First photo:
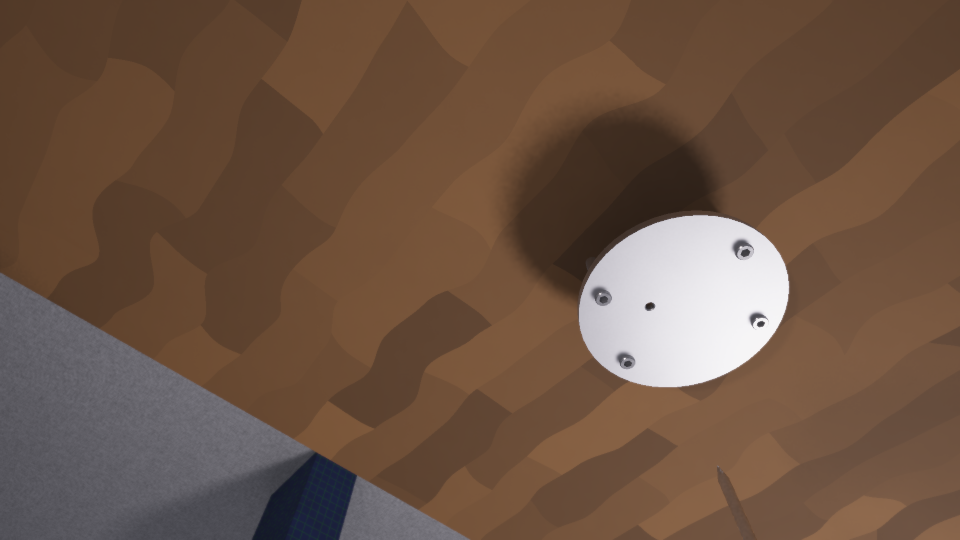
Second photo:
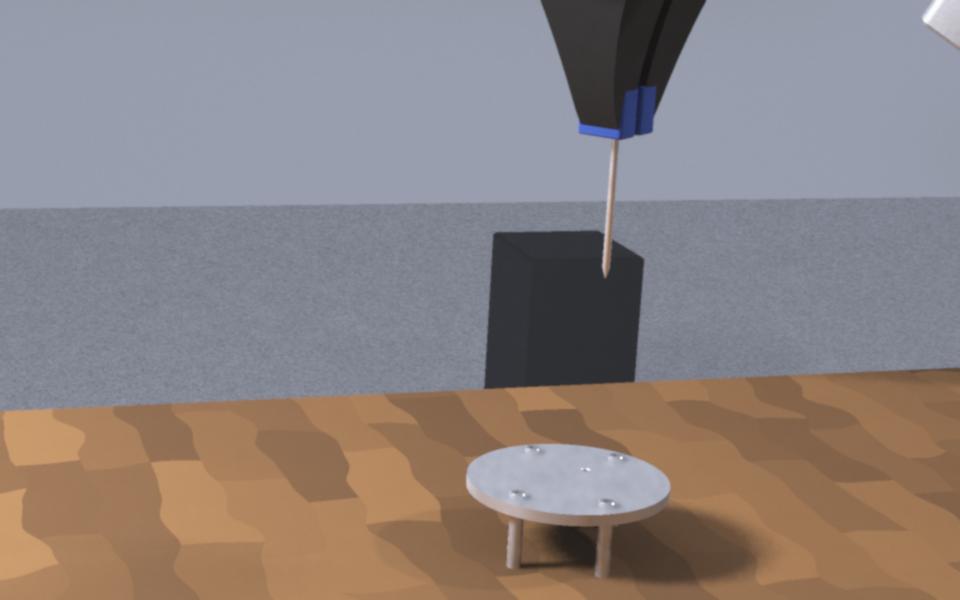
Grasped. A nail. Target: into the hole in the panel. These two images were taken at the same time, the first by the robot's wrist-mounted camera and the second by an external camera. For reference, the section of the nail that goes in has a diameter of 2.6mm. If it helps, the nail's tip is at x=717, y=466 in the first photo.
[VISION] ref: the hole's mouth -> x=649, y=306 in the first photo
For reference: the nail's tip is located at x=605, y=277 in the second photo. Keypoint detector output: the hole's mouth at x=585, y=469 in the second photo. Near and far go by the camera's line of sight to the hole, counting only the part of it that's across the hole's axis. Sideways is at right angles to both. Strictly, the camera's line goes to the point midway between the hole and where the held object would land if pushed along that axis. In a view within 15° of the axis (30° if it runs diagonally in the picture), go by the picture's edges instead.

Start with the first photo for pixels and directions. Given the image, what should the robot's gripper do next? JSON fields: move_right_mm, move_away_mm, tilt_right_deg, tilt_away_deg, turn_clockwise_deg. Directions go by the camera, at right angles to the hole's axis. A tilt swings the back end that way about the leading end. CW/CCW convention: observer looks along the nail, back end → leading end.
{"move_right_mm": 0.9, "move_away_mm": 2.1, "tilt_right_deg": 0, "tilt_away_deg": 0, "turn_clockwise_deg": 0}
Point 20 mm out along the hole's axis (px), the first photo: x=665, y=340
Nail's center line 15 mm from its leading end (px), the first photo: x=742, y=522
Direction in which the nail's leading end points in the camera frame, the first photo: [0.03, -0.49, 0.87]
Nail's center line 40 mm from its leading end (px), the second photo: x=613, y=166
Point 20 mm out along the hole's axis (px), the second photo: x=589, y=417
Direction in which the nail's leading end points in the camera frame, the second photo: [-0.06, 0.97, 0.25]
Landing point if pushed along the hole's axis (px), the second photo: x=591, y=469
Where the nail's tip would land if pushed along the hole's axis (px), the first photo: x=645, y=303

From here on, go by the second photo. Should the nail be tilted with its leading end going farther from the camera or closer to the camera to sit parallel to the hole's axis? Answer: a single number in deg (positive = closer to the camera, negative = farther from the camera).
0.0
